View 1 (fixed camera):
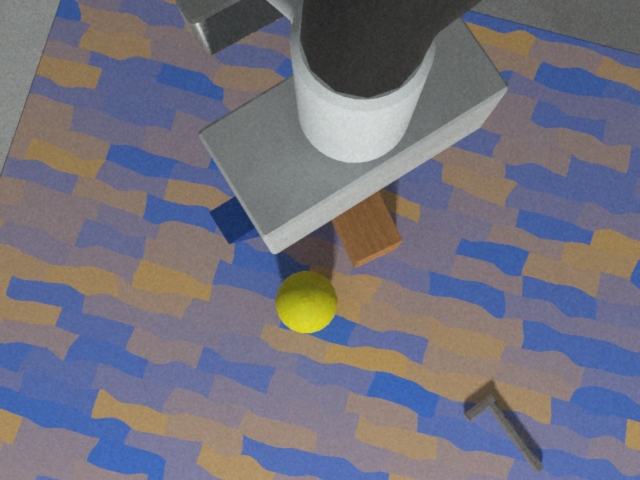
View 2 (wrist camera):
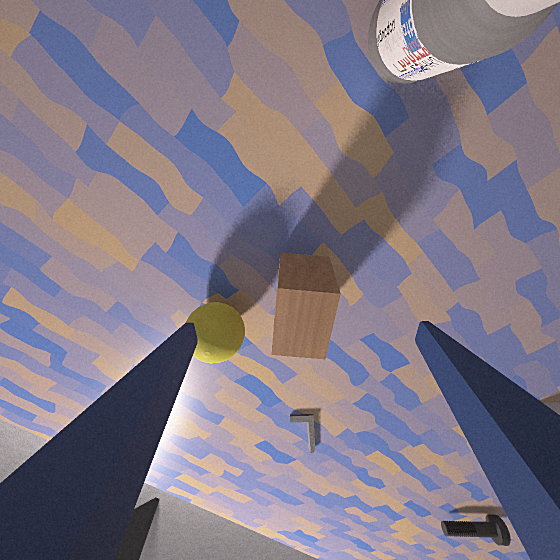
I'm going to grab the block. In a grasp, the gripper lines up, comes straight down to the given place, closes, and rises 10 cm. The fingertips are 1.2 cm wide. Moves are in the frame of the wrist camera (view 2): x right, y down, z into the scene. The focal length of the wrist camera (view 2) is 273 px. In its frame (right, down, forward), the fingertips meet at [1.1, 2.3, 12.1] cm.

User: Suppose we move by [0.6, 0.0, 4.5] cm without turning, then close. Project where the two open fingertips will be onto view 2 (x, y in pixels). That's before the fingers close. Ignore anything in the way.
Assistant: [227, 317] and [389, 316]

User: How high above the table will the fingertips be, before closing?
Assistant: 3.9 cm

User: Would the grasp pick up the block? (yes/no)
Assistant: yes

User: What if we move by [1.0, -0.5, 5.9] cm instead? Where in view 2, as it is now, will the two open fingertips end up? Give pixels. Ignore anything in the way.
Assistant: [237, 306] and [386, 305]

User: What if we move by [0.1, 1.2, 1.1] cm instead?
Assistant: [204, 351] and [407, 351]

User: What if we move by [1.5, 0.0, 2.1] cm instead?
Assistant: [237, 323] and [426, 322]

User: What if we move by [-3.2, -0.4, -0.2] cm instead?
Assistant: [123, 322] and [345, 320]

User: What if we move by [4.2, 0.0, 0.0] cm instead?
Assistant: [289, 331] and [514, 330]

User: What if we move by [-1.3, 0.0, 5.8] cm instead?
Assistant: [203, 314] and [352, 313]

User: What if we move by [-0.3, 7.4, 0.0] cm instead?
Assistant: [188, 494] and [410, 498]
